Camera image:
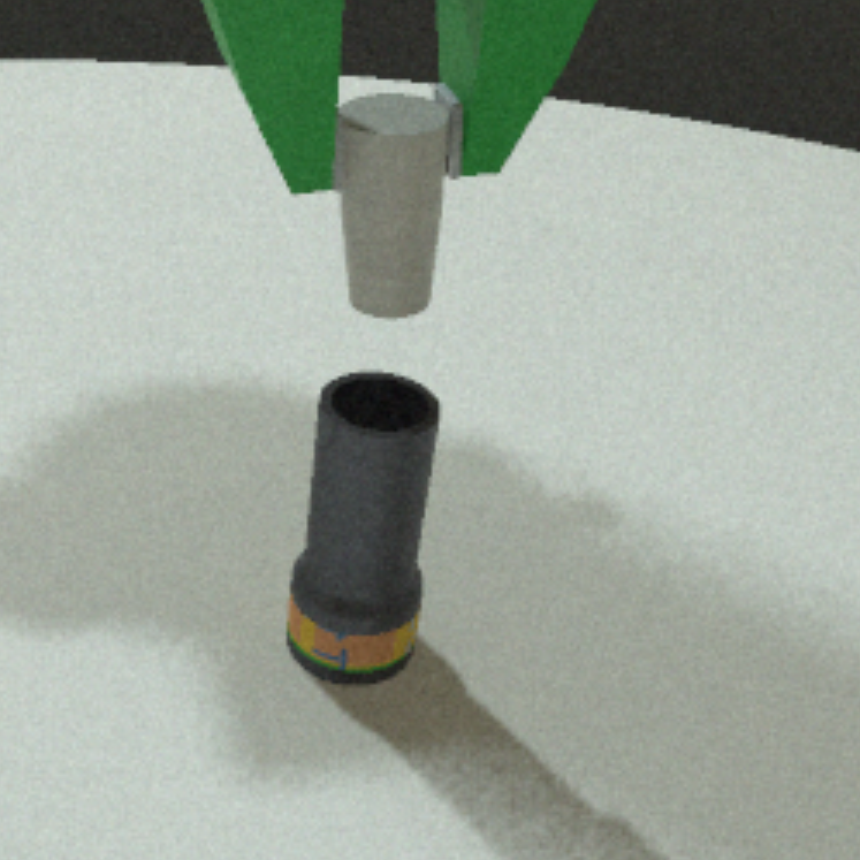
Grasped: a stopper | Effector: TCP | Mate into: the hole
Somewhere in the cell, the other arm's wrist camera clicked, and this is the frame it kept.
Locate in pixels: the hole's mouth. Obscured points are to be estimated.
(380, 403)
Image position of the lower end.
(389, 298)
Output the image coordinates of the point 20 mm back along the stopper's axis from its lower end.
(391, 199)
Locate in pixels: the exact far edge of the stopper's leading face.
(392, 278)
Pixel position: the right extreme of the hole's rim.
(429, 409)
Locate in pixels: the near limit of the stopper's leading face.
(387, 318)
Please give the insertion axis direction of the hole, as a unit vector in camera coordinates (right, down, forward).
[-0.11, 0.66, 0.74]
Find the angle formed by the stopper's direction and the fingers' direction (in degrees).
0
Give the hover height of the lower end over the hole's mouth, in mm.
16.0
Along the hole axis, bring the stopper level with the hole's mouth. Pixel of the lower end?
(380, 372)
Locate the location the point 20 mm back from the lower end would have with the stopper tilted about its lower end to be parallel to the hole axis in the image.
(402, 198)
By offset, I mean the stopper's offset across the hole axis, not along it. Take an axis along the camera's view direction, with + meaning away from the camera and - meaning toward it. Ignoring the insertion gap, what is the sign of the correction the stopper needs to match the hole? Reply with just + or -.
-
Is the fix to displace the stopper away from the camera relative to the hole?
No
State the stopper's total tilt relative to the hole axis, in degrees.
6
